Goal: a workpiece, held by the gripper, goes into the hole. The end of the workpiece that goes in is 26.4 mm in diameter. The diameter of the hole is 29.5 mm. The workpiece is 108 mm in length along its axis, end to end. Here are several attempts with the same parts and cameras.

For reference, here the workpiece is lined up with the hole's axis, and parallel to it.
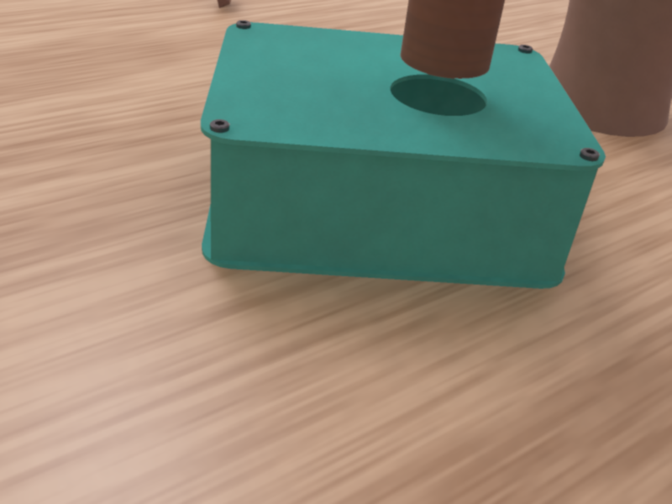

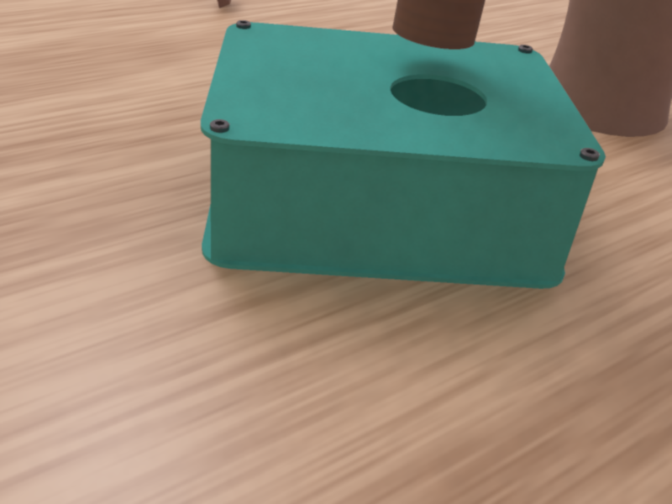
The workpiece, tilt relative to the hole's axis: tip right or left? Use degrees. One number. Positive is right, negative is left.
-2
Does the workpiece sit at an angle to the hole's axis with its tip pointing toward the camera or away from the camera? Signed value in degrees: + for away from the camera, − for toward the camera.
-3
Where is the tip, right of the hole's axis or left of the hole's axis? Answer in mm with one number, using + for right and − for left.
-4.8
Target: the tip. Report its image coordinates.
(433, 34)

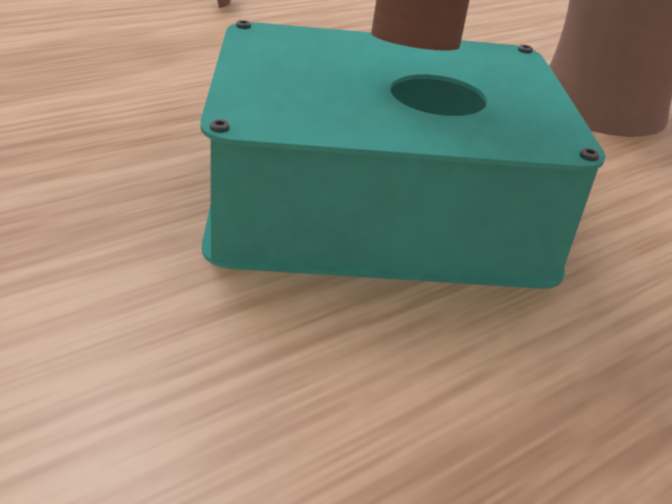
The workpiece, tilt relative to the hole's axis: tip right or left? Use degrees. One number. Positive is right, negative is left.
-1
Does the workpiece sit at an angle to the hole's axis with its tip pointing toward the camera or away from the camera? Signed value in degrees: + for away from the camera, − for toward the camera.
-10
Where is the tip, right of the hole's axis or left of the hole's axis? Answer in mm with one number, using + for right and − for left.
-9.6
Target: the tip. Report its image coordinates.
(415, 40)

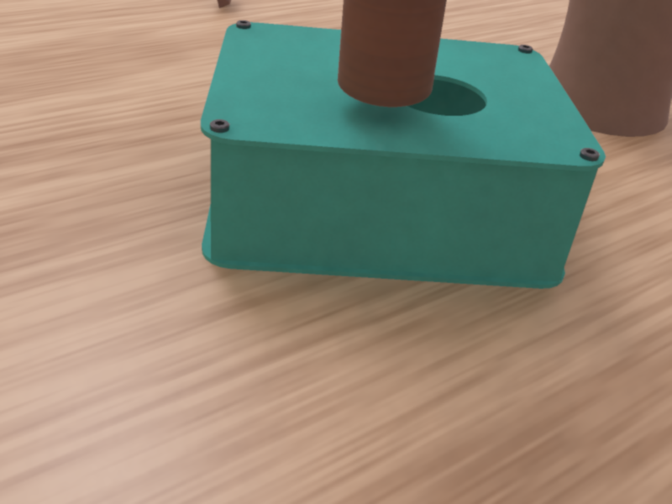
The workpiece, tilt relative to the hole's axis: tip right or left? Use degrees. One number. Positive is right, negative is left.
1
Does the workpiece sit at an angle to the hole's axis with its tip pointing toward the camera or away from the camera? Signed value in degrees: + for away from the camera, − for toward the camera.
5
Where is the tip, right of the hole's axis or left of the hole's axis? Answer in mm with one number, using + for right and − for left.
-15.8
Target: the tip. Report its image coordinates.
(384, 82)

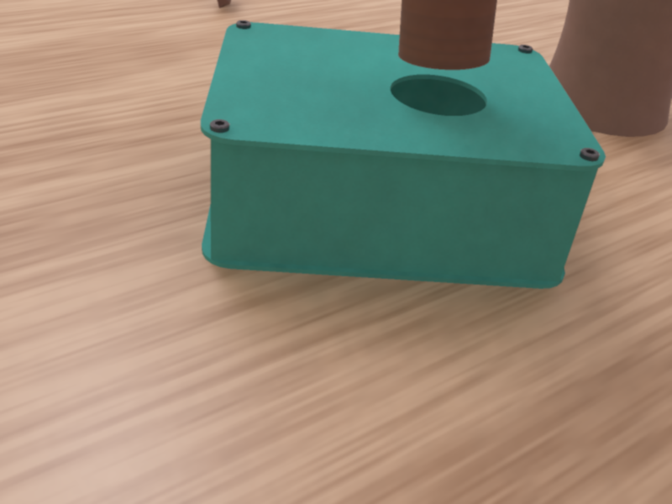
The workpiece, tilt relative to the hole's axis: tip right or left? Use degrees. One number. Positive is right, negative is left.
5
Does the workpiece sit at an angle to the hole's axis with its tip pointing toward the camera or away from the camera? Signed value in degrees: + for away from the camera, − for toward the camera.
-4
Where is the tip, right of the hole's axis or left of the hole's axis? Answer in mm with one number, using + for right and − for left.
-0.5
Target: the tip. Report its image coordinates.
(443, 56)

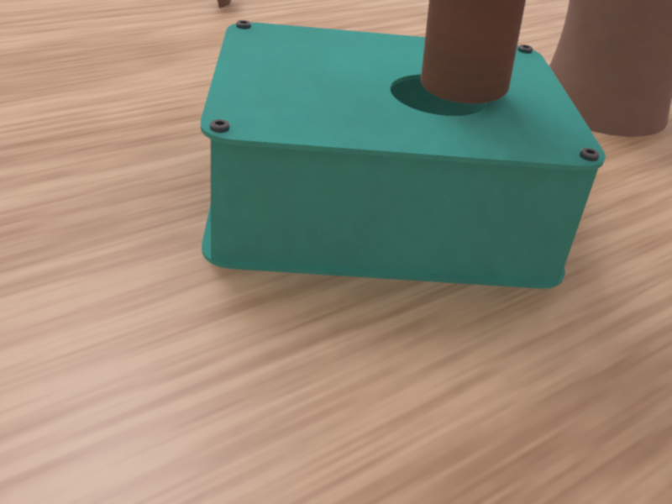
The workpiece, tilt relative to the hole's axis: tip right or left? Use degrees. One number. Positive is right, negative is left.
3
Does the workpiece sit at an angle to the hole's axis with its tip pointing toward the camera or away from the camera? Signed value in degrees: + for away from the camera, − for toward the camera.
5
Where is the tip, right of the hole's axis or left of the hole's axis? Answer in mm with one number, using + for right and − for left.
7.0
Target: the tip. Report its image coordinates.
(464, 81)

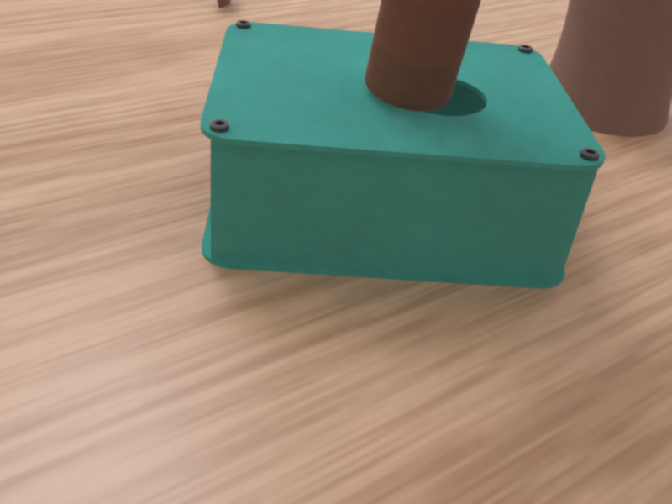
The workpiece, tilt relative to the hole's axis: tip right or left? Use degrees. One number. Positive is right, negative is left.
-5
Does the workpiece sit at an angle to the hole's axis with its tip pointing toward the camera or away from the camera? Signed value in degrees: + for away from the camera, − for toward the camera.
7
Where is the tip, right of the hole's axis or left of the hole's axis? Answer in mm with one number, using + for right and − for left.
-9.4
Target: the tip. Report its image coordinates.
(408, 85)

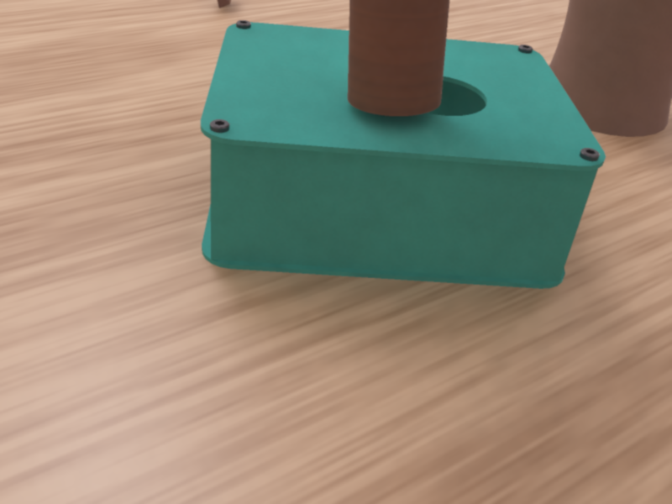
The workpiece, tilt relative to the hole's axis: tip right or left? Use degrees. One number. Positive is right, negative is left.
5
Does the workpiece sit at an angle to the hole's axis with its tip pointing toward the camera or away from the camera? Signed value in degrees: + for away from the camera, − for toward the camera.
-4
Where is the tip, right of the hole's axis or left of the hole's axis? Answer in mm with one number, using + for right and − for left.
-12.5
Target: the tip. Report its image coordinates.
(393, 99)
